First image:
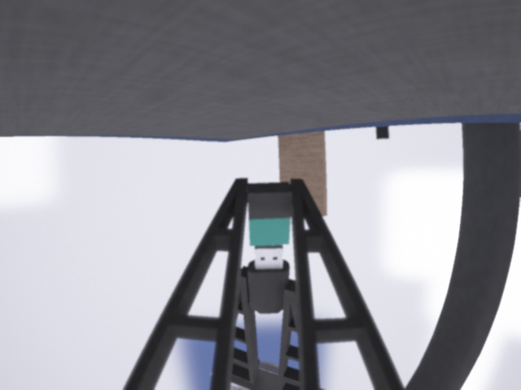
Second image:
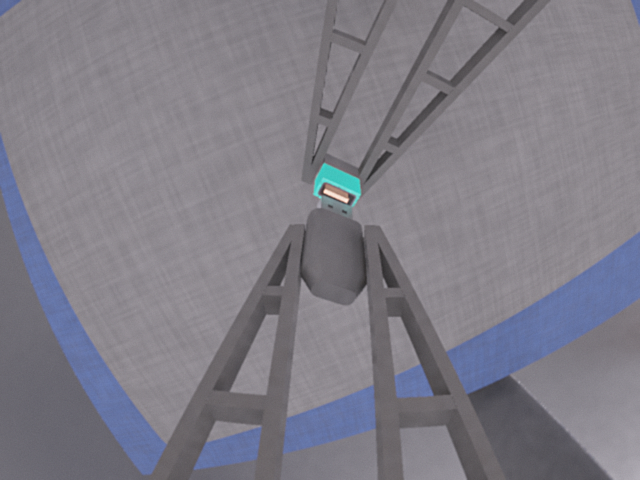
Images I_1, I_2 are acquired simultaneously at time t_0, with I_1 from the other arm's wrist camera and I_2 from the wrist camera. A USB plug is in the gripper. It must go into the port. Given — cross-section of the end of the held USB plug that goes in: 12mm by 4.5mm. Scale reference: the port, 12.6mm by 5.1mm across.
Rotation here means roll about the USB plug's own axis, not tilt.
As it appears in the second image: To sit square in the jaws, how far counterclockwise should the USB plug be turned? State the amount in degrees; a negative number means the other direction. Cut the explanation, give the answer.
+24.0
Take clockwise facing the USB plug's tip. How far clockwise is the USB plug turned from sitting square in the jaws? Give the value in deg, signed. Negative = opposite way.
-24.0
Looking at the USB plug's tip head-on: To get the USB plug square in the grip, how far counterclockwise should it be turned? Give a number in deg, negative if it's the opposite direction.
-24.0
